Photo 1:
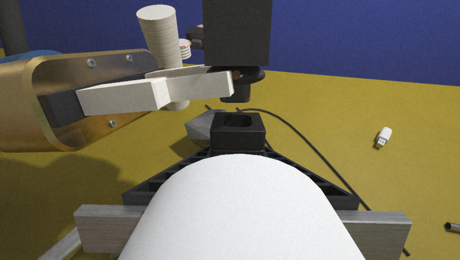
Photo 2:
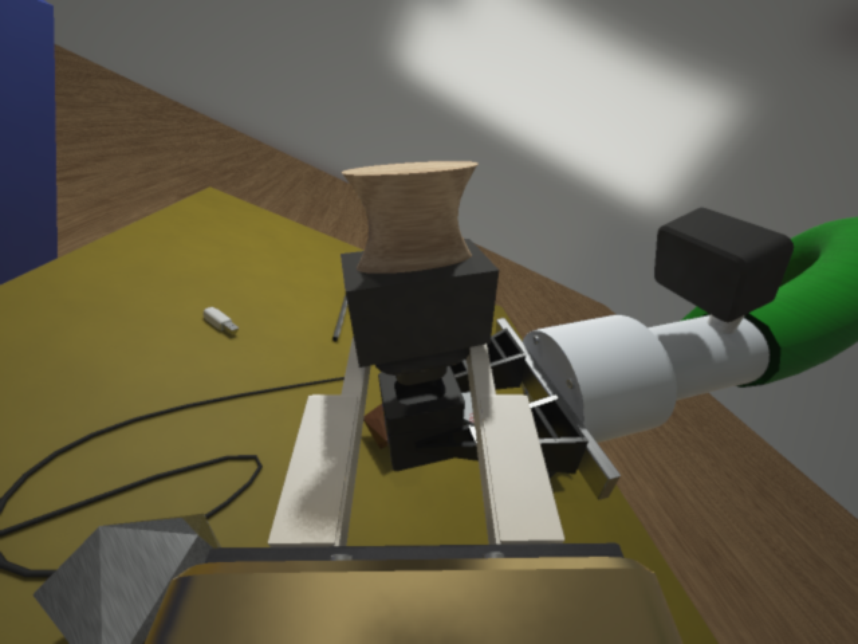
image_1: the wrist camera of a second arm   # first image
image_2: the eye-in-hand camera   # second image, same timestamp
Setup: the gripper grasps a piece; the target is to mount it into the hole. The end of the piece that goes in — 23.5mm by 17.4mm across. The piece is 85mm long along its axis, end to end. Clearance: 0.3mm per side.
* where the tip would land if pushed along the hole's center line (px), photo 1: (234, 120)
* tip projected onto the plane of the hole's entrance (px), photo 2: (420, 390)
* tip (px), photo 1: (234, 98)

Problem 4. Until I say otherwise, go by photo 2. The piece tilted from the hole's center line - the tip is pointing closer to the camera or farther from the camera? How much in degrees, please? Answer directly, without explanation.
0°
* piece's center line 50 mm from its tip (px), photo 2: (416, 270)
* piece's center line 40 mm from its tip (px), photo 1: (235, 25)
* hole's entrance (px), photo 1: (237, 120)
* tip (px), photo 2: (419, 369)
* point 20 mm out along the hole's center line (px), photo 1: (238, 88)
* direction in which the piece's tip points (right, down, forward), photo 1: [0.00, 0.94, 0.35]
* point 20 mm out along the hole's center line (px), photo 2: (418, 356)

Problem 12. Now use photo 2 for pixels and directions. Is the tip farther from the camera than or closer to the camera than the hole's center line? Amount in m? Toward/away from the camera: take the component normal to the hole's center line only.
closer, 0.002 m

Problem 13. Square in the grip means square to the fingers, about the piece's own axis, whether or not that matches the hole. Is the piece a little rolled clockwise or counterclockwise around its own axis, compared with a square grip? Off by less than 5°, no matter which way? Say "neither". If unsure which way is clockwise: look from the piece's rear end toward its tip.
counterclockwise
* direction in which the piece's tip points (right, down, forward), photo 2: [0.01, 0.81, 0.59]
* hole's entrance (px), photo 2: (419, 387)
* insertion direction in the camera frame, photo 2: [0.01, 0.81, 0.59]
